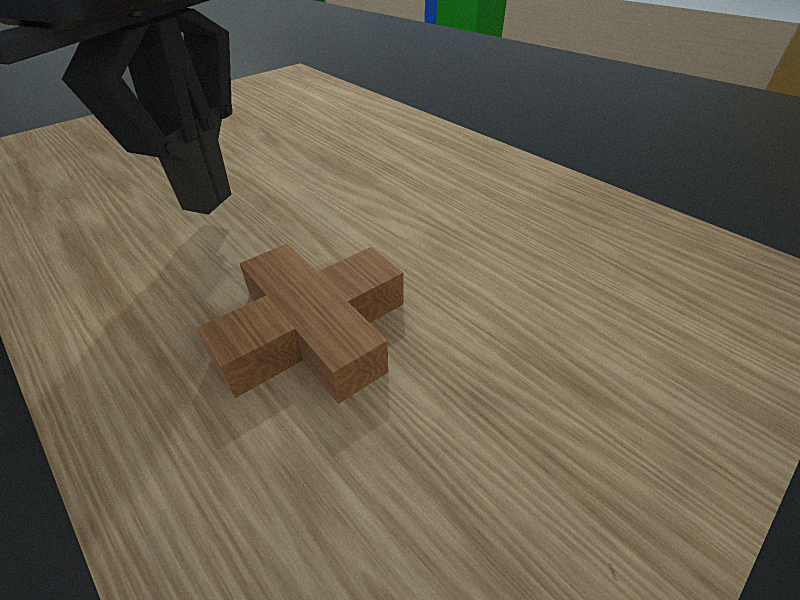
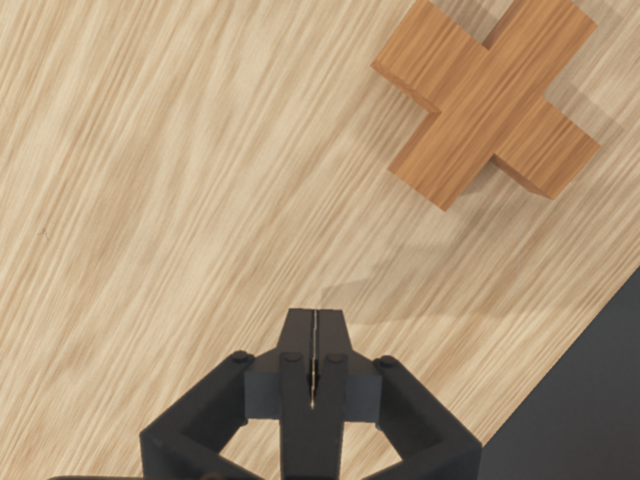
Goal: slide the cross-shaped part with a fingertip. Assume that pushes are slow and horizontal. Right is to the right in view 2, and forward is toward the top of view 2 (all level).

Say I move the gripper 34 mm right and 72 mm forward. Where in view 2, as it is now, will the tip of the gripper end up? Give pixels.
(416, 132)

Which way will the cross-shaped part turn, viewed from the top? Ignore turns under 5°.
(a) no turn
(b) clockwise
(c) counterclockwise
b

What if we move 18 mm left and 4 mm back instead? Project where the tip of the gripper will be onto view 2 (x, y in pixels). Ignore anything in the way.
(268, 336)
